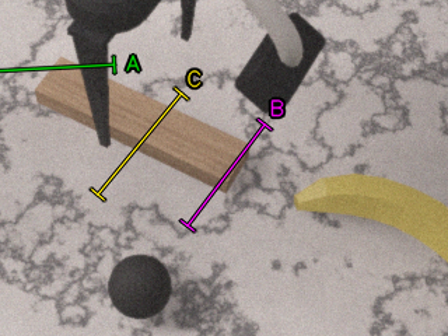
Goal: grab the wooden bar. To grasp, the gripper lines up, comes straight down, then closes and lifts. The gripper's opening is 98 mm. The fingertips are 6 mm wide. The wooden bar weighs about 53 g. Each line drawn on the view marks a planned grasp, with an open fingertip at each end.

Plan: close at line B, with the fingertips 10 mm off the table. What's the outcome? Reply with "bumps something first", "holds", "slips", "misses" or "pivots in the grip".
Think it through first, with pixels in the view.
Open fingertips: [187, 225] and [264, 124]
Way in: clear.
The fingers overlap it by 7 mm from their tips.
Width at the pads: 34 mm
Once gripped, the pads press on it head-on.
Weight: about 53 g
Center of mass: [140, 122], 75 mm horizontally from the middle of where it's gripped
The pads can hold that.
Answer: holds
